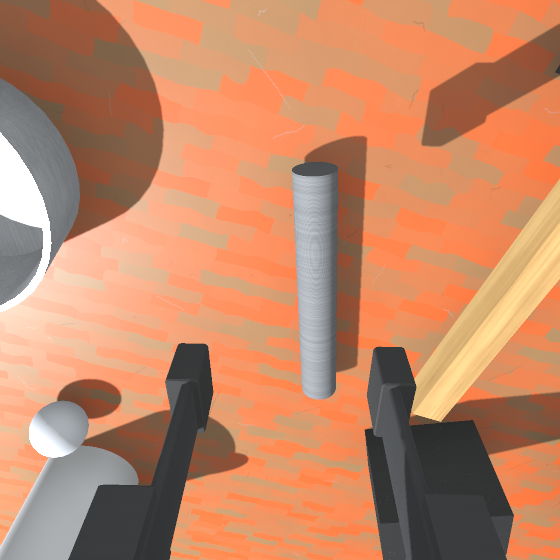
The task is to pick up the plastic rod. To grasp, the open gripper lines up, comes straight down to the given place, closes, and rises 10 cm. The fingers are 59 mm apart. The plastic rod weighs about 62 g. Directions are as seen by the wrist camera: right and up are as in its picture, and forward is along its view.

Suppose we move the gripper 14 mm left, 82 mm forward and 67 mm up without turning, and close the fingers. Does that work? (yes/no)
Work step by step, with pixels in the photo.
Open fingertips: (208, 220) and (313, 221)
Their height above the table: 8 mm
Way in: a finger hits the plastic rod at (317, 254).
Answer: no
